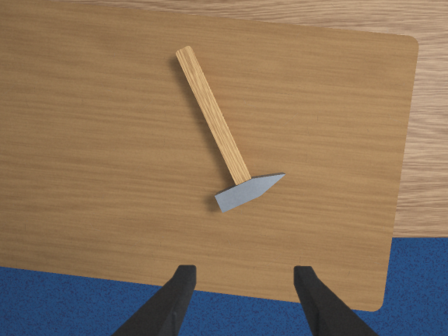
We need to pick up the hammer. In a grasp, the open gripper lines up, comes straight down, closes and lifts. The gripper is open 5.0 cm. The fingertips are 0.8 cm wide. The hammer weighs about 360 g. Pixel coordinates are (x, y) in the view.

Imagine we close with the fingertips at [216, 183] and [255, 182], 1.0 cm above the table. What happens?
A finger hits the hammer on the way in.
